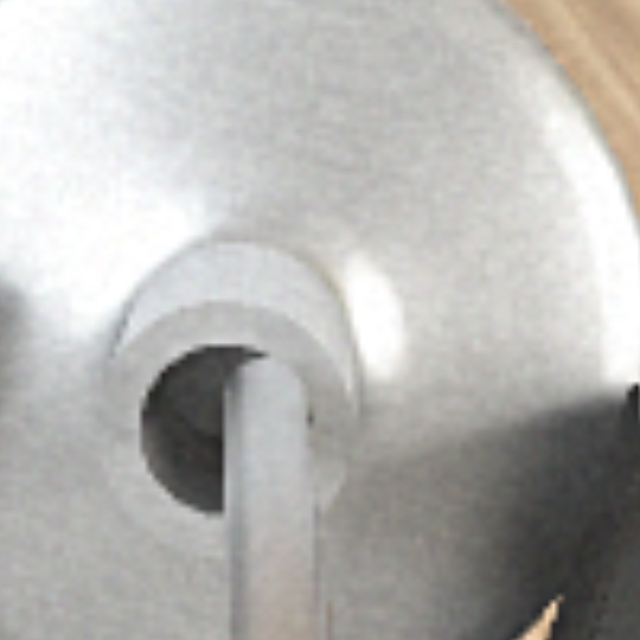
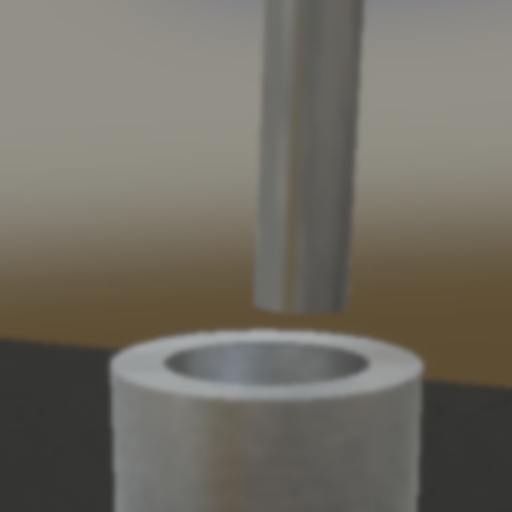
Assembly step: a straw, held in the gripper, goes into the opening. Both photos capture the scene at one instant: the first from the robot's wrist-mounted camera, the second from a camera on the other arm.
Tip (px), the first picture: (264, 399)
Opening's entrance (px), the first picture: (224, 430)
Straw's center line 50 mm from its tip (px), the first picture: (274, 553)
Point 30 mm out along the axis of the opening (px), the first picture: (209, 516)
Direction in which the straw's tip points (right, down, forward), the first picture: [-0.02, -0.34, 0.94]
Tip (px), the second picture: (301, 305)
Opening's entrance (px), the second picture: (266, 362)
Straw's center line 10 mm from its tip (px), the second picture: (309, 126)
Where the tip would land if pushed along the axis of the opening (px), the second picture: (301, 350)
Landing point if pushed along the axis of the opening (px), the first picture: (265, 392)
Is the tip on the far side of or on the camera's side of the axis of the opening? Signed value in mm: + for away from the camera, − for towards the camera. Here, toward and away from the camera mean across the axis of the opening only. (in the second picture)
3.3
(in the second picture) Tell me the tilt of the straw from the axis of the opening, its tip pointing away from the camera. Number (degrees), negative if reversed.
0
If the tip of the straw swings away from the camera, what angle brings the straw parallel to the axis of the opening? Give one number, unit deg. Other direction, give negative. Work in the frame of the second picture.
0
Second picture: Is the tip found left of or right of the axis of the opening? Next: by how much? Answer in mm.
Right, 2.0 mm
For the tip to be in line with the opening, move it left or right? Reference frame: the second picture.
Left
